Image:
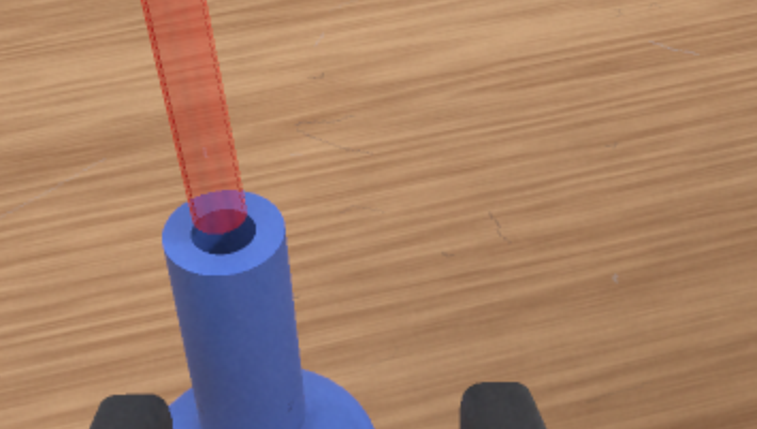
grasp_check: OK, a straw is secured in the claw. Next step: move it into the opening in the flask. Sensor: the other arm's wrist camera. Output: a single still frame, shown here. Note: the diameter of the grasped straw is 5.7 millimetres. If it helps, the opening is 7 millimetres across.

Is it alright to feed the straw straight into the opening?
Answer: No. Tilt the straw's top 2° to the right, pivoting on its bottom. Shift the straw 2.0 mm further from the camera. Then guide it straight in.
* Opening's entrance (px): [223, 231]
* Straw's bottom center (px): [219, 214]
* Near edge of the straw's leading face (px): [222, 233]
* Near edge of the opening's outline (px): [227, 254]
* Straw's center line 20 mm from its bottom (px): [186, 57]
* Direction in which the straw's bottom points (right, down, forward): [0.07, 0.70, 0.71]
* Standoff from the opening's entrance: 4.3 mm
